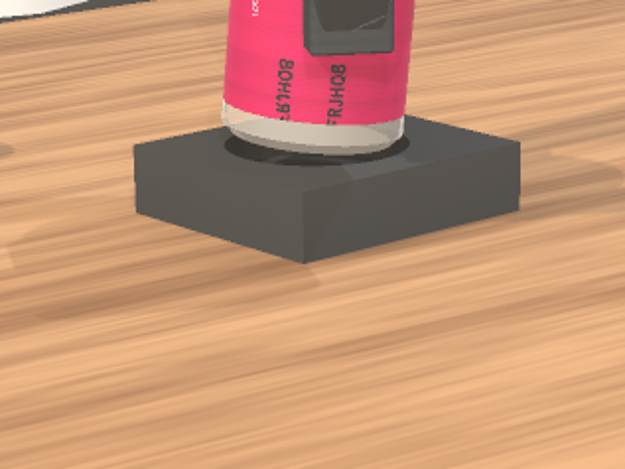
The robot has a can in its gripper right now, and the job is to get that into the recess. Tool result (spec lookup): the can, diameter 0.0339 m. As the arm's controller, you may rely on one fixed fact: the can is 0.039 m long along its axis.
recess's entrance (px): [316, 143]
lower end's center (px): [311, 135]
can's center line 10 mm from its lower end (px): [315, 82]
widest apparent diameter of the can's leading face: 159 px
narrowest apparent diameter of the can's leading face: 34 px
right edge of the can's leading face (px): [390, 142]
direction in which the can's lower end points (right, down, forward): [-0.08, 0.92, 0.39]
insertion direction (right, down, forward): [0.01, 0.91, 0.41]
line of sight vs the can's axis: 78°
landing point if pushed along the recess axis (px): [311, 143]
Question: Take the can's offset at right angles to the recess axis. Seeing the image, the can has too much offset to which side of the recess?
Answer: The left
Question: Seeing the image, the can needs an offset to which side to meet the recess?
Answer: The right
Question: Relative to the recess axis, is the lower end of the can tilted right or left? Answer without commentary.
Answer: left
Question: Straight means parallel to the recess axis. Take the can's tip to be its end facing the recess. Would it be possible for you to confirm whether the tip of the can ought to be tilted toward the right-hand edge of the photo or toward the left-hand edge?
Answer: It ought to be tilted toward the right-hand edge.
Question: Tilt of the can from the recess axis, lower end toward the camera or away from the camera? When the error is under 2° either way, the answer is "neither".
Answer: neither
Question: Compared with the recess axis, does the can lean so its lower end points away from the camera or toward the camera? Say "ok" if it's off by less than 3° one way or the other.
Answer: ok
